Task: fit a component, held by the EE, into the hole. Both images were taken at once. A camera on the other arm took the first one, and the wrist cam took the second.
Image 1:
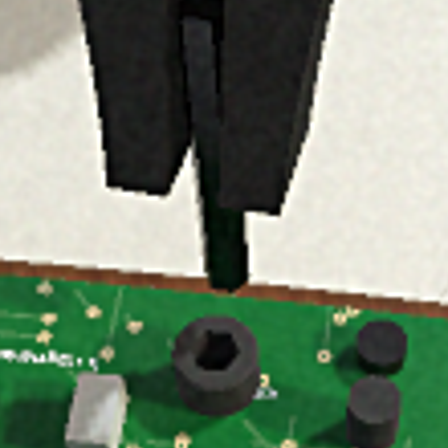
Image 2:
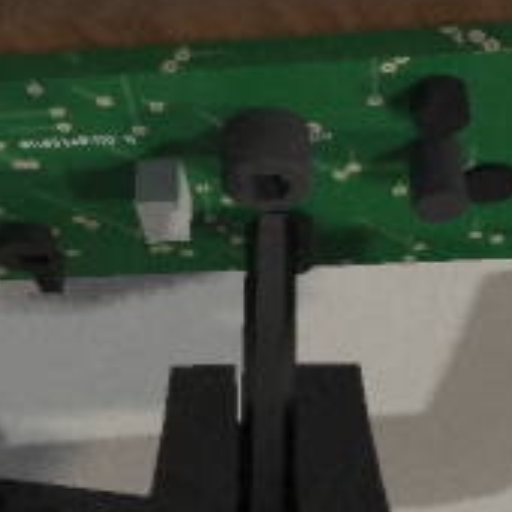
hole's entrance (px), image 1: (214, 350)
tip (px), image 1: (227, 276)
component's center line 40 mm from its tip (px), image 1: (203, 12)
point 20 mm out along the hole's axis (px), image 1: (202, 256)
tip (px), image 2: (271, 224)
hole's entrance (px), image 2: (266, 187)
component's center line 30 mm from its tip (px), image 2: (267, 502)
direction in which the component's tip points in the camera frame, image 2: [0.03, -0.84, 0.54]
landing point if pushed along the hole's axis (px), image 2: (271, 160)
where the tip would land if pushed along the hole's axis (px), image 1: (230, 312)
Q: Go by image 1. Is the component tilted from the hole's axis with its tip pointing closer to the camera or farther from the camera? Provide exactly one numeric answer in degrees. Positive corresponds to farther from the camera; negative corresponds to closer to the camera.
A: -4
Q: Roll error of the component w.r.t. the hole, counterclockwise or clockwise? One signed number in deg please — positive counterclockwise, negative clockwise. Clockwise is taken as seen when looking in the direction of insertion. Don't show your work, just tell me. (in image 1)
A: -5
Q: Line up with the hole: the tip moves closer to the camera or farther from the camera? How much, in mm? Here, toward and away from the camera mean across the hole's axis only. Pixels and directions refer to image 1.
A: closer, 4.8 mm
